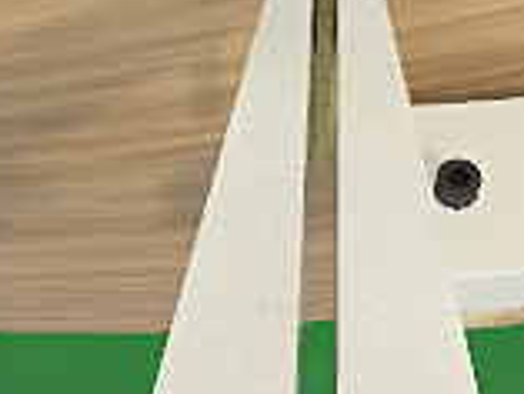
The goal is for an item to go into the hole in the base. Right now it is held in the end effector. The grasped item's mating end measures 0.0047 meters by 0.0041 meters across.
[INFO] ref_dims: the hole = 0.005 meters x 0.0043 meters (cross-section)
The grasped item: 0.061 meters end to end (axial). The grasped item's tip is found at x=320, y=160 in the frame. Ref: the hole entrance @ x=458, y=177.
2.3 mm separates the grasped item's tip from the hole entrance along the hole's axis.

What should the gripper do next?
Tilt the item's tail end 4° closer to the camera, pivoting on its tip. Turn it 3° counterclockwise, as seen from its tail end. Shift the item 25 mm right. Then push it straight in.
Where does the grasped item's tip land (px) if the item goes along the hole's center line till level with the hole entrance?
x=321, y=166
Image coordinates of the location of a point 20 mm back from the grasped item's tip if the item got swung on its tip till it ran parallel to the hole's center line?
x=317, y=94
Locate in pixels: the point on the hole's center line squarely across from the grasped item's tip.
x=460, y=171
